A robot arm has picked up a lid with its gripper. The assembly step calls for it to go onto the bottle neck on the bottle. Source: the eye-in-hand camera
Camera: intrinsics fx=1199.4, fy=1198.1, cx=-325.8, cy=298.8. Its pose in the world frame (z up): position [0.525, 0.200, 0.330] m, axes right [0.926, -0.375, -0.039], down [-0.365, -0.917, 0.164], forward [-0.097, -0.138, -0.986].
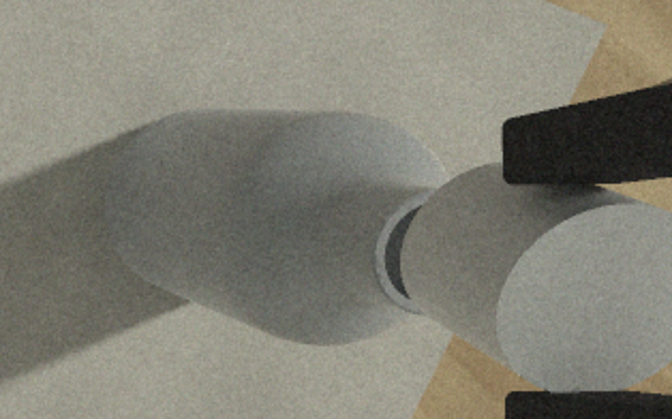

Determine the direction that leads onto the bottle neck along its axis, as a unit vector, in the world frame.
[0.00, 0.00, -1.00]
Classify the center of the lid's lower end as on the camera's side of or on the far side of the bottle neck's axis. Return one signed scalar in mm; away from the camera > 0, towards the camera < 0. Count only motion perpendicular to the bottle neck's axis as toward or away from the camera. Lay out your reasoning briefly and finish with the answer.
Leading end at (492, 247), bottle neck at (438, 253)
Gap along the axis ≈ 19.9 mm
Pushed straight on, it lands at (416, 233)
Its miss has a component of 26.9 px towards the camera
Scale that way ≈ 6.01 px/mm
Offset = 26.9 / 6.01 = 4.5 mm
Final answer: -4.5
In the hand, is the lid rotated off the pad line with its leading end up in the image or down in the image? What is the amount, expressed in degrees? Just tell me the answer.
19° up
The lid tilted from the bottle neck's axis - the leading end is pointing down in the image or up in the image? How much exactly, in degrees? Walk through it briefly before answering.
Leading end at (492, 247)
20 mm back along its center line: (580, 290)
If it were straight, that would be at (587, 265)
The difference has a component of 26.2 px down in the image
At about 7.59 px/mm, that's 26.2 / 7.59 = 3.5 mm
Its rear end leans asin(3.5 / 20) = 10° that way, so its leading end points up in the image
Final answer: 10° up
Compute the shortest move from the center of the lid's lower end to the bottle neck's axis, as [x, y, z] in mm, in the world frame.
[2.3, -4.6, 0.0]
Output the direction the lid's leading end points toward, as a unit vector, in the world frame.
[0.08, 0.16, -0.98]
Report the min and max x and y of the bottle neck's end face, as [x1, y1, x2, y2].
[375, 191, 502, 314]
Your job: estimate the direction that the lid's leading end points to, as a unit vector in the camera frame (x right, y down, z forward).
[0.05, -0.33, 0.94]
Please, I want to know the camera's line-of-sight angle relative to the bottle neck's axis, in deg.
31
